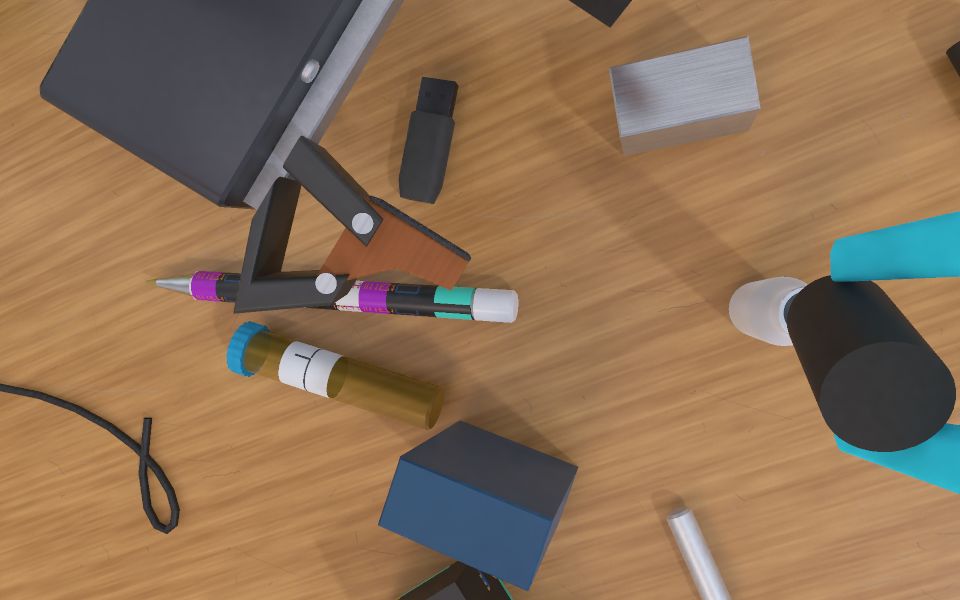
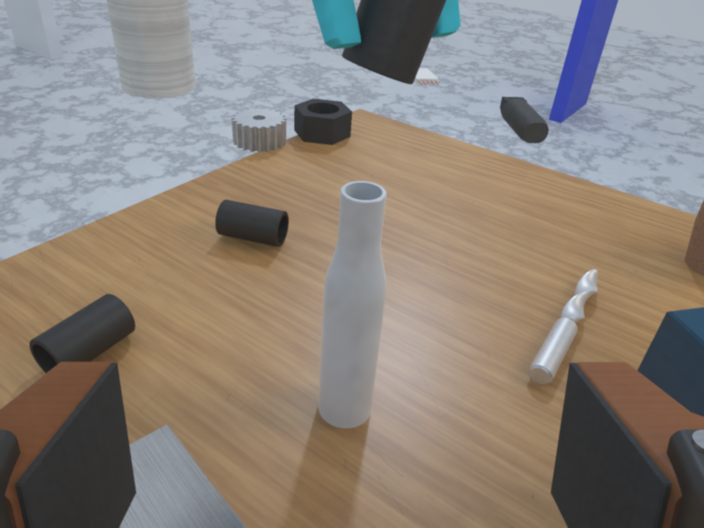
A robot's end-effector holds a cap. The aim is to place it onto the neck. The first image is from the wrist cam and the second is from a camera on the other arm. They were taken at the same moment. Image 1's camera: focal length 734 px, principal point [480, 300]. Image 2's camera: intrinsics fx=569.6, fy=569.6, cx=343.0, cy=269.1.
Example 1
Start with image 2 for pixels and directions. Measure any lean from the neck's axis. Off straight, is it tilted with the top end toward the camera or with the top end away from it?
Top away
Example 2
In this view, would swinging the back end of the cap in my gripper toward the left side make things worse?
No
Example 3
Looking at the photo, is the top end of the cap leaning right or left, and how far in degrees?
Right, 16°
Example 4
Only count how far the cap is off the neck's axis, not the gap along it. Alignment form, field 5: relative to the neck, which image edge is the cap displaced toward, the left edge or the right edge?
Right edge
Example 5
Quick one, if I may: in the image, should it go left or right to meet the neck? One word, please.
left
